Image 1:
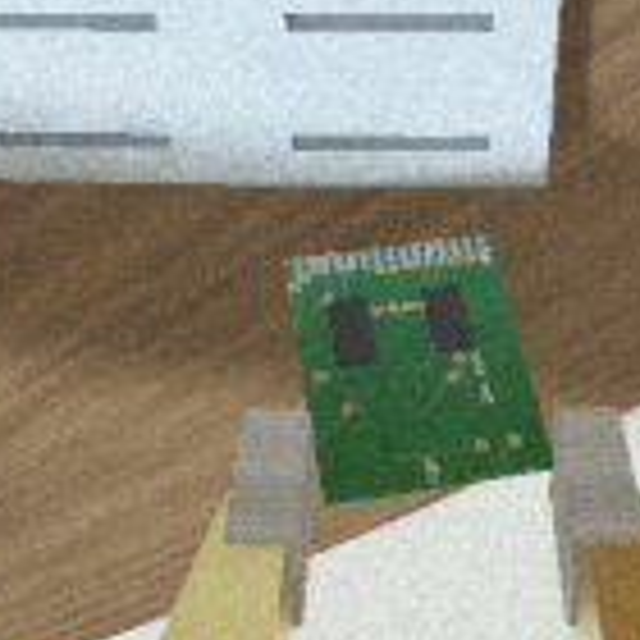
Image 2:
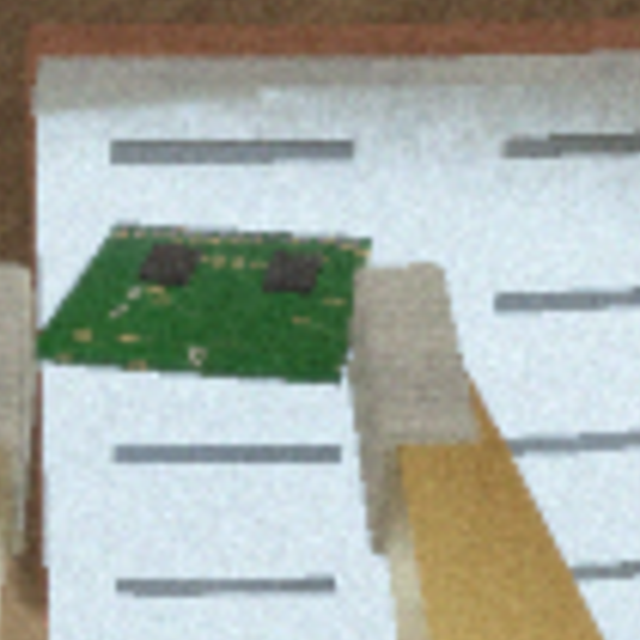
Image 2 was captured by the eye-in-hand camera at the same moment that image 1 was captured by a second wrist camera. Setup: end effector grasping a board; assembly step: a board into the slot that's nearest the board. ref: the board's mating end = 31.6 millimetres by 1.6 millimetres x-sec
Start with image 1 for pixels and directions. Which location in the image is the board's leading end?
(386, 249)
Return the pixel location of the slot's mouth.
(390, 143)
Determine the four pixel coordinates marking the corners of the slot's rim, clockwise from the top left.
(291, 135), (489, 135), (488, 151), (292, 150)
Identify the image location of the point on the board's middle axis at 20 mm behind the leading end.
(409, 352)
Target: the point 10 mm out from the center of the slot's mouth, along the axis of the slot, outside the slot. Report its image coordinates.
(389, 181)
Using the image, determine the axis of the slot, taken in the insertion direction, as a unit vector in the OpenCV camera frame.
[0.00, -0.53, 0.85]
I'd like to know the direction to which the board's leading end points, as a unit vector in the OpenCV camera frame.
[-0.18, -0.61, 0.77]
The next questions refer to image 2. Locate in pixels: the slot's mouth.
(233, 152)
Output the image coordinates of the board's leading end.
(243, 236)
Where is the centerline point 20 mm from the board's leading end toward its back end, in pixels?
(218, 291)
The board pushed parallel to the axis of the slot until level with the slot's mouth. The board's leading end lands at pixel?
(235, 154)
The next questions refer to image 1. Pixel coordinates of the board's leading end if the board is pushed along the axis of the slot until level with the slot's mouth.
(388, 142)
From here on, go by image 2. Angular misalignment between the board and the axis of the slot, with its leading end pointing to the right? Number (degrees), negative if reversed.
10
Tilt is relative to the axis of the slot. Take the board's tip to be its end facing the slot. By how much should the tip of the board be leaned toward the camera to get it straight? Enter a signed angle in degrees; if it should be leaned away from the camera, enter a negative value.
7°
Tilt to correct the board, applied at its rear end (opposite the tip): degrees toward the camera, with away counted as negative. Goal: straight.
-7°
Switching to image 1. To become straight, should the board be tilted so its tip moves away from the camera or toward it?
It should be tilted so its tip moves away from the camera.
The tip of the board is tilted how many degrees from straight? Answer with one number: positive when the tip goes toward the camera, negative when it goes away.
+6°
